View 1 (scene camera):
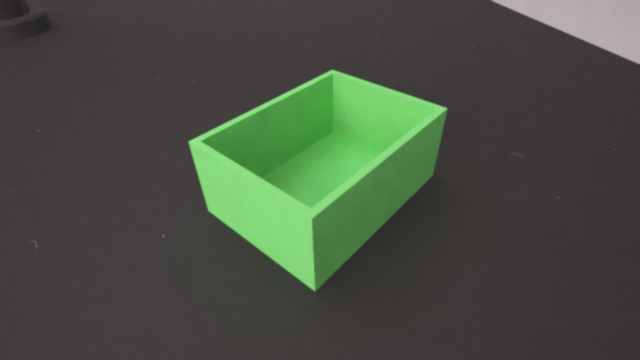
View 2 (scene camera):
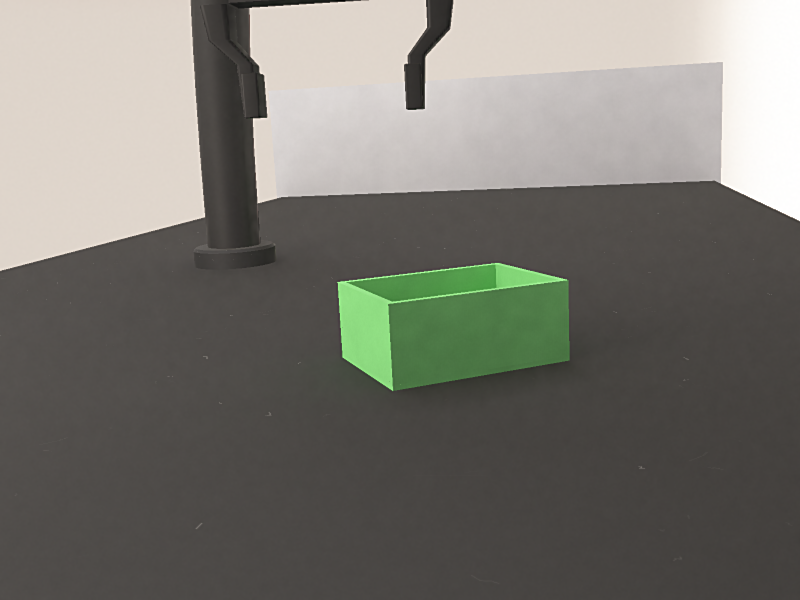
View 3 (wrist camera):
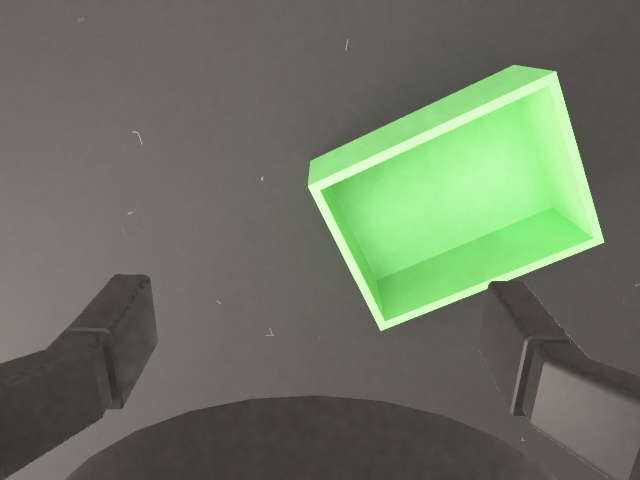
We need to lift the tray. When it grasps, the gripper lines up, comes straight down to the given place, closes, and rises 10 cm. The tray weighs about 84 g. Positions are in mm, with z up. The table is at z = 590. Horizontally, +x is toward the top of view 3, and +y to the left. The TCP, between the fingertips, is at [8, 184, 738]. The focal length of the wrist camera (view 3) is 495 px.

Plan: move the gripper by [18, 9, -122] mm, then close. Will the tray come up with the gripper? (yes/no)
no
